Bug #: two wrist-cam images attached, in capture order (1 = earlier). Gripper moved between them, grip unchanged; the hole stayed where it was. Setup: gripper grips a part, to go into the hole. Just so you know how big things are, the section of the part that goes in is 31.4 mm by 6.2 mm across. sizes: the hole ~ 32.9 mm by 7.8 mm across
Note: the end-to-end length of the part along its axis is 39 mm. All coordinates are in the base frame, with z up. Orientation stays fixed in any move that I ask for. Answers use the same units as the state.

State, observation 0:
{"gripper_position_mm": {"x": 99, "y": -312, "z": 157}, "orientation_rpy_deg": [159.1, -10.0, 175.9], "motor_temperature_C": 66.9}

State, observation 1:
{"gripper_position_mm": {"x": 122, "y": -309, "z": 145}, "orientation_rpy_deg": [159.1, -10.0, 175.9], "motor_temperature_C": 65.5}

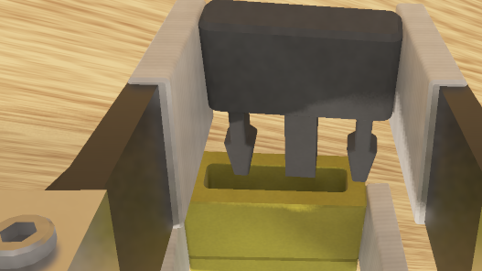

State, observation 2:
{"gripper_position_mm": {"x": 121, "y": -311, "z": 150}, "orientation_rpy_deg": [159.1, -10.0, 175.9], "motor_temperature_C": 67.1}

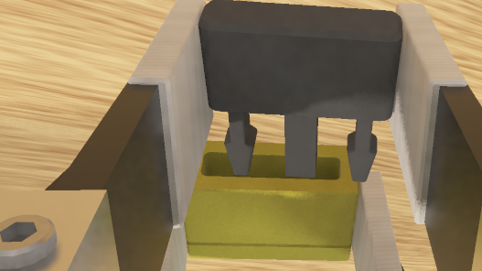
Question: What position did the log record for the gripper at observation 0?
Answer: {"x": 99, "y": -312, "z": 157}
